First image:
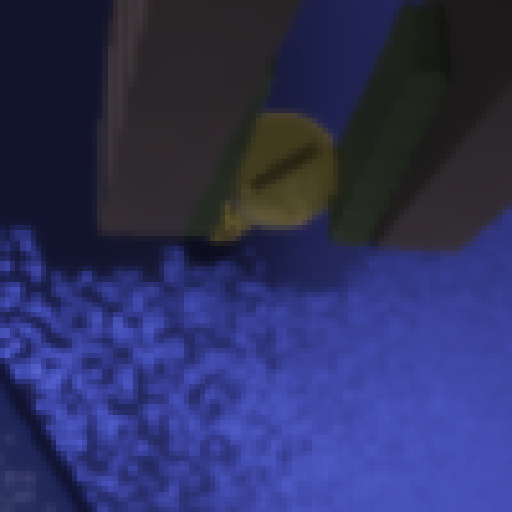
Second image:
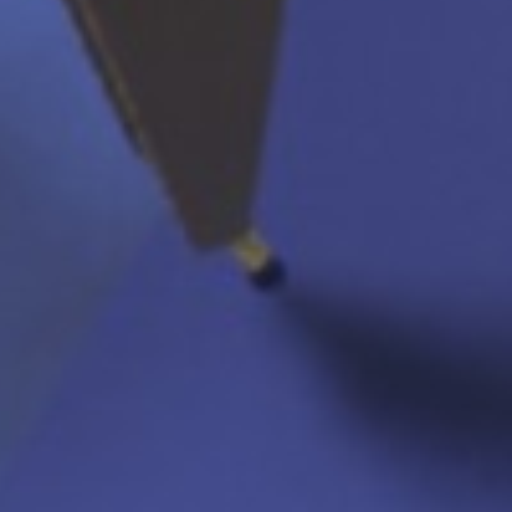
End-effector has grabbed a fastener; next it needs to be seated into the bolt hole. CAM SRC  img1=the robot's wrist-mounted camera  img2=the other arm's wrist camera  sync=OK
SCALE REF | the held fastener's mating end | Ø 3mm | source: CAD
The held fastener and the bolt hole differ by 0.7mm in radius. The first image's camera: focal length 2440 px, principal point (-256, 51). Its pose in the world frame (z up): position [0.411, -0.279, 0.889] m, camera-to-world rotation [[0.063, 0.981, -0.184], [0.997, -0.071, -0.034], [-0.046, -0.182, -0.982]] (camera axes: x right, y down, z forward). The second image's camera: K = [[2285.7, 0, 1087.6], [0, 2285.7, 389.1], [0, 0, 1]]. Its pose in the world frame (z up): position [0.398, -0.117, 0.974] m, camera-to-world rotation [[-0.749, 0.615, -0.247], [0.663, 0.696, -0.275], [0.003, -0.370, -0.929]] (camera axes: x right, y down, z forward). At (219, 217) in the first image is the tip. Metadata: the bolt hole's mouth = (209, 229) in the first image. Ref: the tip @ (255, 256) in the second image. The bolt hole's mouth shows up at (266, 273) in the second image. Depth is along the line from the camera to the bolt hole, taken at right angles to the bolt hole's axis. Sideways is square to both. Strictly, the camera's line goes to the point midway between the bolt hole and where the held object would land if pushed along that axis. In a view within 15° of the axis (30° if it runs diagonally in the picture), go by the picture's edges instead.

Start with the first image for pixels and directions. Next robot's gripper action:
It's lined up and straight, so guide it straight in.
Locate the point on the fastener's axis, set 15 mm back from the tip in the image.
(261, 184)
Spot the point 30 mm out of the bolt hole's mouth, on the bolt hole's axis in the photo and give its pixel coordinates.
(296, 160)
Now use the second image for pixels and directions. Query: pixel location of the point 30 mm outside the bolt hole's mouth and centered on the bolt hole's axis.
(166, 147)
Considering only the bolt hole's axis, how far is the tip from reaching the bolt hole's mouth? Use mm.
4.3 mm
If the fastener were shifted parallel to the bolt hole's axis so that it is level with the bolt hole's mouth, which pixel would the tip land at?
(268, 272)
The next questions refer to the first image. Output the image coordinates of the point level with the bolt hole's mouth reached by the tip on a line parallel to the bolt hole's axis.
(209, 225)
